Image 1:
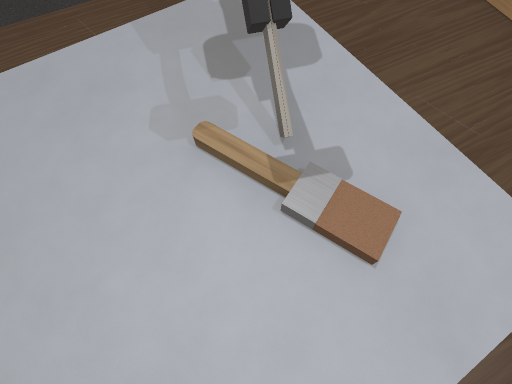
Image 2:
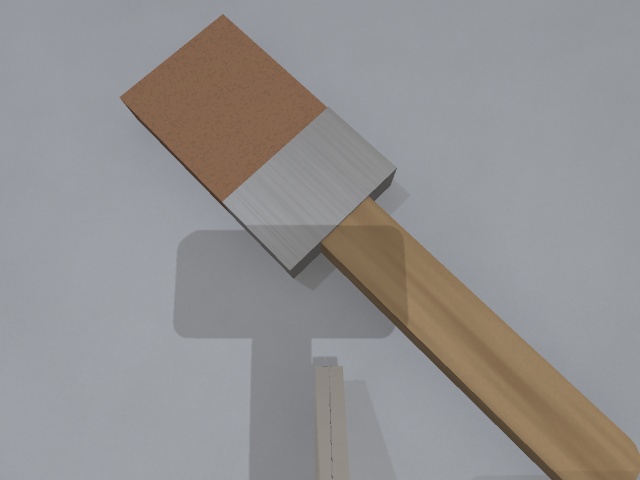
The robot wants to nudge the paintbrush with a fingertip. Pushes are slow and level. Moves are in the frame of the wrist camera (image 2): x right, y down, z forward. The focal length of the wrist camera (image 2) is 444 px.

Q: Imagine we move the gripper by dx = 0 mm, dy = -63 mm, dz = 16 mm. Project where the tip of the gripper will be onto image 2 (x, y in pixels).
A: [327, 143]

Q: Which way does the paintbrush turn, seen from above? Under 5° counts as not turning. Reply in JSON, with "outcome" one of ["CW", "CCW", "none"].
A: {"outcome": "none"}
